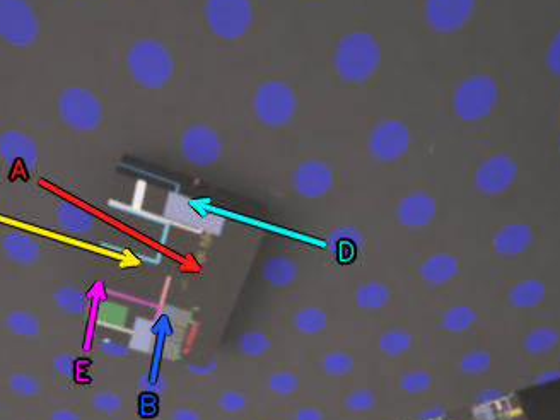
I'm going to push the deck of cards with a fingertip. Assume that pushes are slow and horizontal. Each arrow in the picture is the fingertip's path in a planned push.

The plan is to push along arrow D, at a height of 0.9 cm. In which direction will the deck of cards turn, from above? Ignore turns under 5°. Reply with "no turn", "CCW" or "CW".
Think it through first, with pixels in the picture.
The push goes from (323, 244) to (192, 202).
In the picture, it goes mostly left.
The center of mass is at (170, 274).
The push's line passes above the center of mass.
Pushing left, above the center of mass, turns it counterclockwise.
Answer: CCW
